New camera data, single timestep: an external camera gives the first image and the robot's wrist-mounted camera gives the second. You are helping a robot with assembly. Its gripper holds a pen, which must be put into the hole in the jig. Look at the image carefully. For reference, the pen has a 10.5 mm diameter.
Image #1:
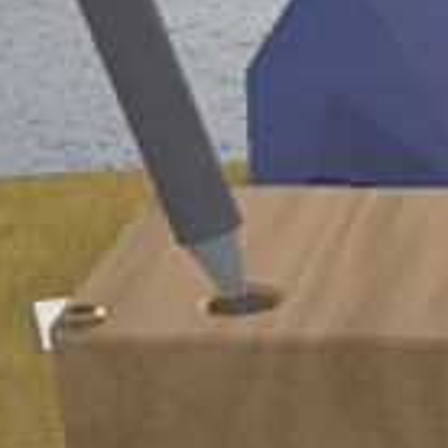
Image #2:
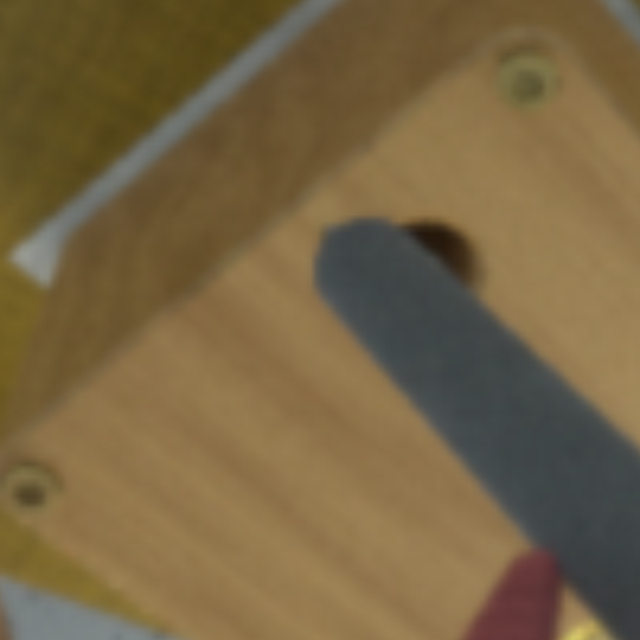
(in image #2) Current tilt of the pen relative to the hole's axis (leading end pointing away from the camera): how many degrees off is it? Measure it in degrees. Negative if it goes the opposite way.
+8
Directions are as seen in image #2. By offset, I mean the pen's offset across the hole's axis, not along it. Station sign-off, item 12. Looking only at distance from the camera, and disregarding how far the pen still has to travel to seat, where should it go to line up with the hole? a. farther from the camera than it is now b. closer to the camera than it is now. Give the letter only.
a
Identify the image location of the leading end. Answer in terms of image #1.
[244, 315]
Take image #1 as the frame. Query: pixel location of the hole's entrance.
[241, 299]
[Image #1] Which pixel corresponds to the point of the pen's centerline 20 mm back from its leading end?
[195, 194]
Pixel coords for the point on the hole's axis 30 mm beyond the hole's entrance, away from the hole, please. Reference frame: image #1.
[221, 118]
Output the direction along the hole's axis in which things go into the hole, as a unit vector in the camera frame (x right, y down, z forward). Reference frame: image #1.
[0.00, 0.91, 0.42]
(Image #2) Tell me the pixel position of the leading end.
[326, 227]
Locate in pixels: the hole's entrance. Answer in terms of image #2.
[425, 271]
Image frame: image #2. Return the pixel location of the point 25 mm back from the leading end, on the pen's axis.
[402, 306]
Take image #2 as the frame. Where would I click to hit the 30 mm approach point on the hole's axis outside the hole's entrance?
[437, 416]
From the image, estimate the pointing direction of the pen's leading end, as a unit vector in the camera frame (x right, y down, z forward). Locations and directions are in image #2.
[-0.47, -0.40, 0.79]
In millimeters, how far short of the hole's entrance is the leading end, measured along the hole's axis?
2.2 mm
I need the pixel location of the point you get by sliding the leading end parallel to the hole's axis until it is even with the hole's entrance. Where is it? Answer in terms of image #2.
[327, 218]
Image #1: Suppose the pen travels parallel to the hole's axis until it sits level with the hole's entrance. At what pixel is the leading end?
[245, 328]
